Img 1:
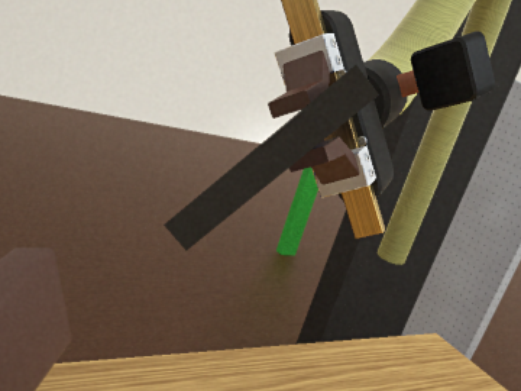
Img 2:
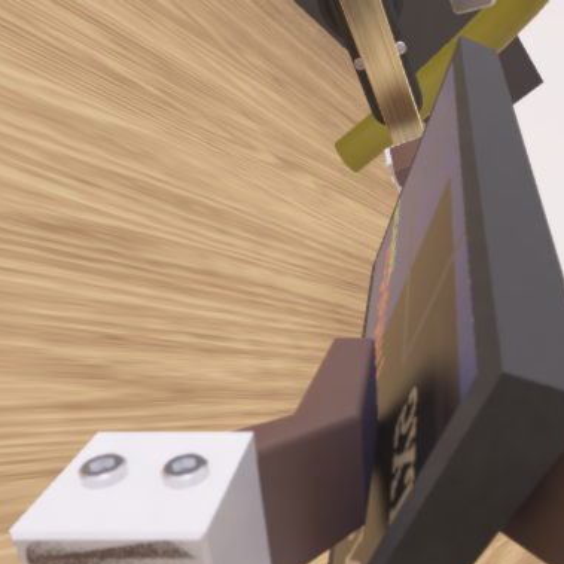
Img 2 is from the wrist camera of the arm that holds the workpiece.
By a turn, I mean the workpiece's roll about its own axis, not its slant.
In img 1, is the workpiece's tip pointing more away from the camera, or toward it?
Toward
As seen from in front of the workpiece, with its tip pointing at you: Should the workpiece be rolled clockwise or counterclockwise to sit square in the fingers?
Clockwise
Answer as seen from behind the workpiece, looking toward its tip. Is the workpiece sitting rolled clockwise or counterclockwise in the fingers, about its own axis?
Clockwise
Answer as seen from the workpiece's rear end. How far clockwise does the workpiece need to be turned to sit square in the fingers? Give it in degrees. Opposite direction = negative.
-20.9
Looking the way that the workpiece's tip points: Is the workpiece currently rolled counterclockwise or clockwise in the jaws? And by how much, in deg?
Clockwise, 20.9°
